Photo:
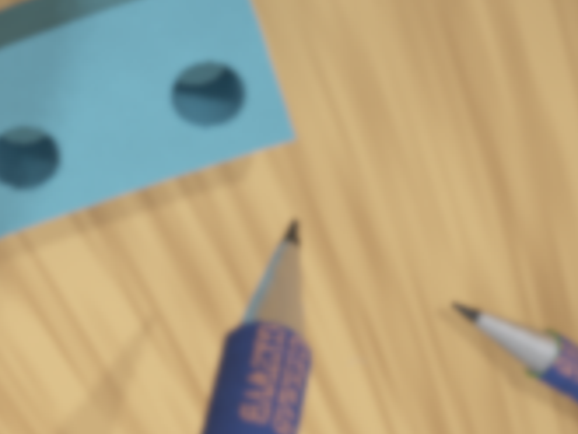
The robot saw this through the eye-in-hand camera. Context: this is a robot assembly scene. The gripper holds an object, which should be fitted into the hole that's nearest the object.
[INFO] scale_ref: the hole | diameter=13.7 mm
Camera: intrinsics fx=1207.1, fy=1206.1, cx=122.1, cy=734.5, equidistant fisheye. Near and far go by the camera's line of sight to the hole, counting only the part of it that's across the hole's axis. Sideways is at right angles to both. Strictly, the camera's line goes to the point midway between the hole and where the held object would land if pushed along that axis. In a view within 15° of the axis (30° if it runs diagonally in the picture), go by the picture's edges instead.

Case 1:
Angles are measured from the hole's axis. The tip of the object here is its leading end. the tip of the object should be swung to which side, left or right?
left

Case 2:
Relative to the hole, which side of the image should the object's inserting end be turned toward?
Left

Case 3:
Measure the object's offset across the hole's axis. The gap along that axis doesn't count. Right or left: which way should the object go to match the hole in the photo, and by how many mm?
Left, 6.9 mm

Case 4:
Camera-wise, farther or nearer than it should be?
Farther

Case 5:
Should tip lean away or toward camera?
away

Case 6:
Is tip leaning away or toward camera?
toward
